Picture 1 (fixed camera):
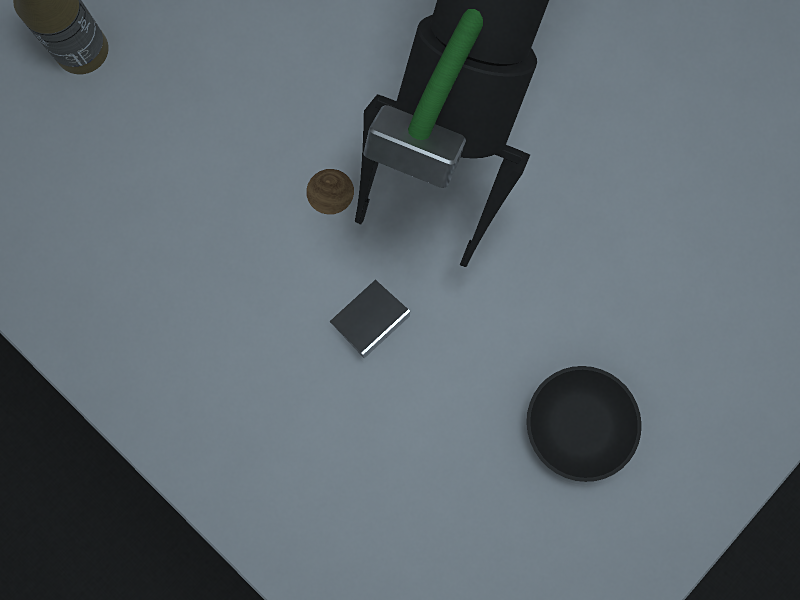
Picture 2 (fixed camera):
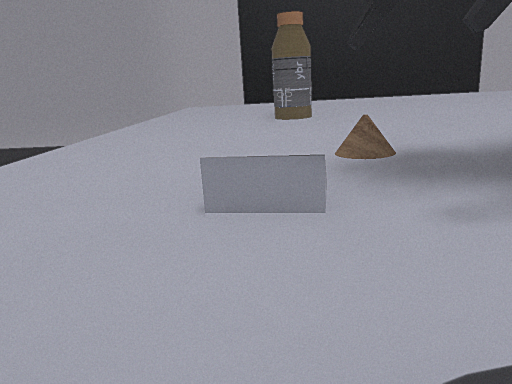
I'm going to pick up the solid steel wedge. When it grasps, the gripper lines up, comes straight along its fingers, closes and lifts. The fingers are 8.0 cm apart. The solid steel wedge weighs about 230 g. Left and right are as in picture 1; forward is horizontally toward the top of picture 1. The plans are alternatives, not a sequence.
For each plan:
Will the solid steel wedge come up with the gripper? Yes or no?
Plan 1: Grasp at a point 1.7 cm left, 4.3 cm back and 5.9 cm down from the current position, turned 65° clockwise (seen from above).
No
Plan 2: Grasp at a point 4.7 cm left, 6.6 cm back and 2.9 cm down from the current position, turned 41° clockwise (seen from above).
No
